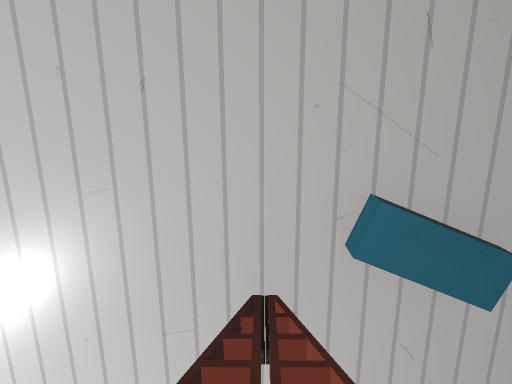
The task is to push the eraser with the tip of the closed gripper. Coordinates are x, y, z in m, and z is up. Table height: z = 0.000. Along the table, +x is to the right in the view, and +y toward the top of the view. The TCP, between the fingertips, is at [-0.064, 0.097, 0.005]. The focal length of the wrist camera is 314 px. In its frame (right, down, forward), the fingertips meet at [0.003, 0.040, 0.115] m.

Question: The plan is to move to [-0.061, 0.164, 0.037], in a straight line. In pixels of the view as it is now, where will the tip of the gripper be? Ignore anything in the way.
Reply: [281, 108]

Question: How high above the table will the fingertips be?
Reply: 0.037 m

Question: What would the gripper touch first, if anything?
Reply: Nothing

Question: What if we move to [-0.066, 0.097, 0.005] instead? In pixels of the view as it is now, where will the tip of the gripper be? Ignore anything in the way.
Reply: [259, 300]

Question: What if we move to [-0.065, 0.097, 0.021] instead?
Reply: [261, 328]
